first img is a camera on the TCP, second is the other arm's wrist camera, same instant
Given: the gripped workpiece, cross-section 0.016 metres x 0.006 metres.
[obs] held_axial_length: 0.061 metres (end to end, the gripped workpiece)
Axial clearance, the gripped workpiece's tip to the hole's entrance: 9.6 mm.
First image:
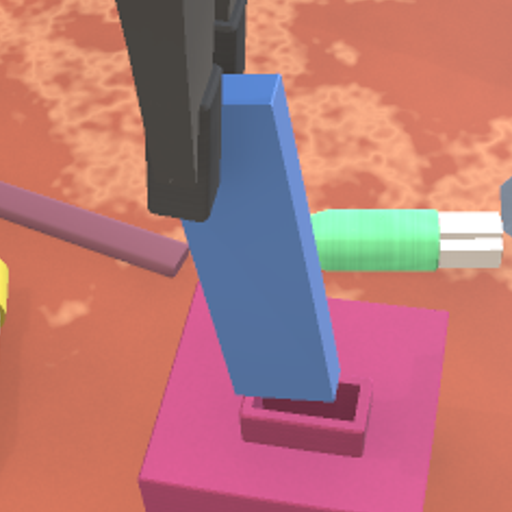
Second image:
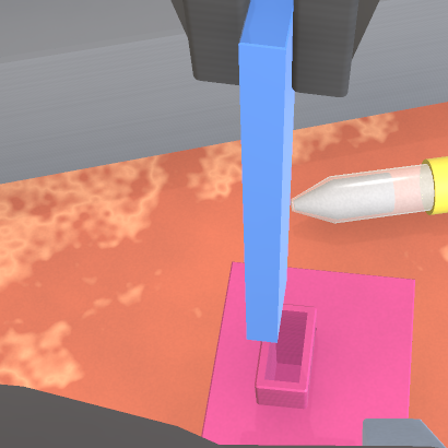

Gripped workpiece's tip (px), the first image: (288, 383)
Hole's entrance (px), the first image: (306, 396)
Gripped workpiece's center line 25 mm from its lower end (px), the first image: (262, 282)
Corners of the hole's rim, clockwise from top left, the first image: (260, 371), (360, 385), (354, 421), (251, 407)
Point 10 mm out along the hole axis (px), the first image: (305, 363)
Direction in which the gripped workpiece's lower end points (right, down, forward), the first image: [0.24, 0.75, 0.62]
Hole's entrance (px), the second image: (286, 345)
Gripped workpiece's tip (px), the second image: (267, 310)
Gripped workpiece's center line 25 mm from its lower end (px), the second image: (268, 217)
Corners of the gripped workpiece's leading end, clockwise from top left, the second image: (257, 279), (286, 282), (277, 343), (246, 340)
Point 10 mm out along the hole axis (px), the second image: (285, 320)
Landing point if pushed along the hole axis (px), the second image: (268, 334)
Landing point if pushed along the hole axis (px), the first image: (289, 415)
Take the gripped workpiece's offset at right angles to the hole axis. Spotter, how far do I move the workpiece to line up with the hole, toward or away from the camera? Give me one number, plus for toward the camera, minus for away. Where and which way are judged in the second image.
+3 mm
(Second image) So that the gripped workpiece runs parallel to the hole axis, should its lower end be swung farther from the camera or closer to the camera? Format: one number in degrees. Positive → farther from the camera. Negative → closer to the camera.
7
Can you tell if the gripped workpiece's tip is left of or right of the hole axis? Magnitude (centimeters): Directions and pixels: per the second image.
0.4 cm left
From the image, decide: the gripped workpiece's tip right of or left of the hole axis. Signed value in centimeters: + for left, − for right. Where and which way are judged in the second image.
0.4
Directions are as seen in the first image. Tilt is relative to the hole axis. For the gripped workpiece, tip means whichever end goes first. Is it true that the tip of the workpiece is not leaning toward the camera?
No
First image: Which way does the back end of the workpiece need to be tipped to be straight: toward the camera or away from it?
The back end needs to be tipped toward the camera.
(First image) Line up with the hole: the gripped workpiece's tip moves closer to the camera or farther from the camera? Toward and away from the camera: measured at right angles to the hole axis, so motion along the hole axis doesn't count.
Farther
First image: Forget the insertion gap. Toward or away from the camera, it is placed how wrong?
Too much toward the camera
